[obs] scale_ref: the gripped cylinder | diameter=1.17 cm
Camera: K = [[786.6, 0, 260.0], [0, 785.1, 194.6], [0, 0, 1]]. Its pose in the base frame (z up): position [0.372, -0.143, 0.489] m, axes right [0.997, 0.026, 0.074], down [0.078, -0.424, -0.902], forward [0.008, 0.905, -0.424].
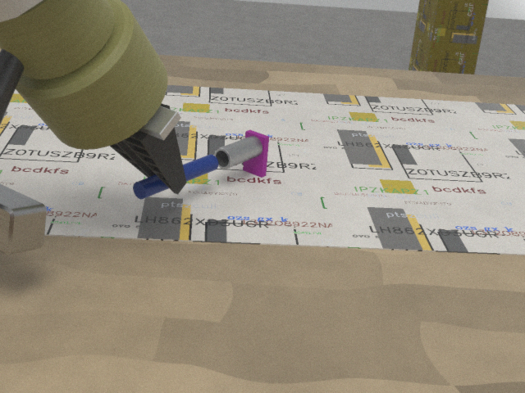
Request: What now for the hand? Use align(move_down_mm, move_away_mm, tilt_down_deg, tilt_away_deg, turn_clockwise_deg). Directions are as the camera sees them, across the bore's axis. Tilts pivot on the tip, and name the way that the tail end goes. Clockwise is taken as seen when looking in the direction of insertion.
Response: align(0.2, -0.1, 0, 0, 0)
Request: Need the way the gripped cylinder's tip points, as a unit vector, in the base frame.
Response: [0.61, 0.80, 0.00]
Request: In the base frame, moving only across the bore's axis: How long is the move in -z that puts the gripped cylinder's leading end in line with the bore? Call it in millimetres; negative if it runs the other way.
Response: 0
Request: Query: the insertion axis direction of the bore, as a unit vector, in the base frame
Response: [0.60, 0.80, 0.00]
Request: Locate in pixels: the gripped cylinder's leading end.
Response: [212, 162]
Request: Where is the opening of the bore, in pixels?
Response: [222, 158]
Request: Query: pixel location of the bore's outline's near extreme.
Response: [227, 156]
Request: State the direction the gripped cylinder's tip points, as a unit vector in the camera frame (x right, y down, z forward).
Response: [0.62, -0.29, 0.73]
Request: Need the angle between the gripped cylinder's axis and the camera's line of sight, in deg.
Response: 46 deg
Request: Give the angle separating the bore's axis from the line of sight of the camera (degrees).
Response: 45 deg
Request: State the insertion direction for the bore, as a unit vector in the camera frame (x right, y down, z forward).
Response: [0.62, -0.29, 0.73]
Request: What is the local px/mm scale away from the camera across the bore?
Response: 1.0
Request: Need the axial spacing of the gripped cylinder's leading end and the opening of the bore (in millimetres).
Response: 10 mm
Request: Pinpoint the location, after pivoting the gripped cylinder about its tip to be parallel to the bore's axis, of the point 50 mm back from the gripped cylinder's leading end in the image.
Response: [161, 182]
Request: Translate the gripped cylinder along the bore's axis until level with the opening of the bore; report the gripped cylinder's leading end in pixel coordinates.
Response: [222, 158]
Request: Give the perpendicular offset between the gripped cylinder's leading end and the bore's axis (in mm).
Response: 0 mm
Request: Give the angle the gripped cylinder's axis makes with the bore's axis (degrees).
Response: 0 deg
